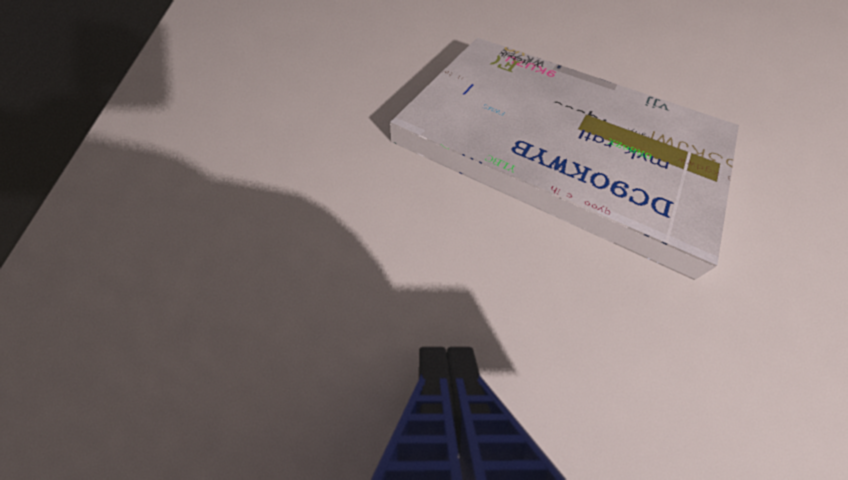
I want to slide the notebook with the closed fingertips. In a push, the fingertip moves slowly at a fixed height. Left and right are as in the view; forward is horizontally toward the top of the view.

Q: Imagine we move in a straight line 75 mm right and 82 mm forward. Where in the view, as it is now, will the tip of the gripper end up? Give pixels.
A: [609, 168]

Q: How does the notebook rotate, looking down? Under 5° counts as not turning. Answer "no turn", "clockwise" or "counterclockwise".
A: counterclockwise
